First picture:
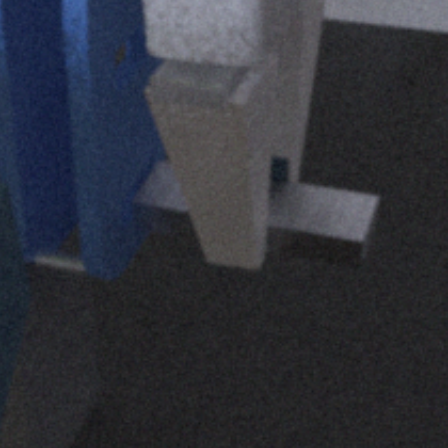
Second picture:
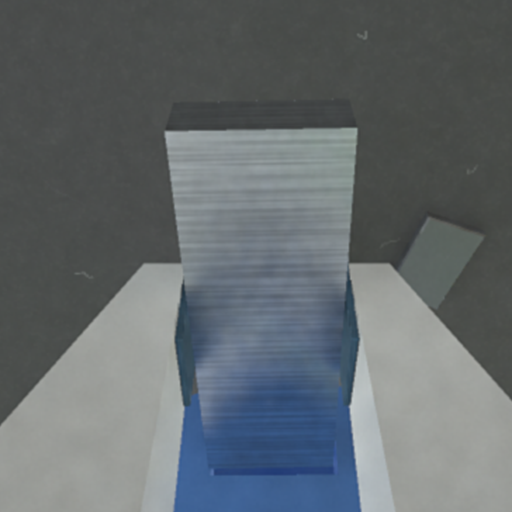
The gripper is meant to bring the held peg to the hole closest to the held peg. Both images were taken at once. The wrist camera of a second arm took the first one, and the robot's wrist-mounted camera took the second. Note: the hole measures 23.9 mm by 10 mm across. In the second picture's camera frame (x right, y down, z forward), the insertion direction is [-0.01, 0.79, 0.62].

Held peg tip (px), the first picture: (146, 194)
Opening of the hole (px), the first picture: (137, 195)
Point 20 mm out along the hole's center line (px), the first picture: (203, 208)
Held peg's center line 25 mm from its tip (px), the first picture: (229, 208)
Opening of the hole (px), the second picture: (274, 453)
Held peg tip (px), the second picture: (270, 448)
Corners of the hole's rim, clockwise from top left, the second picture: (213, 433), (334, 433), (338, 474), (210, 475)
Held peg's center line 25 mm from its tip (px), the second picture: (267, 351)
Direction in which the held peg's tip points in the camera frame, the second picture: [0.01, 0.78, 0.63]
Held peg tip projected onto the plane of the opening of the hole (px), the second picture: (270, 455)
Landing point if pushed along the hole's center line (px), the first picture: (138, 192)

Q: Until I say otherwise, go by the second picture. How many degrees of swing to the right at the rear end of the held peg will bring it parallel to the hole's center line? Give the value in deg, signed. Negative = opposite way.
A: 1

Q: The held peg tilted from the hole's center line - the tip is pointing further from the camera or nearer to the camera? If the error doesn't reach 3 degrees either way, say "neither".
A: neither
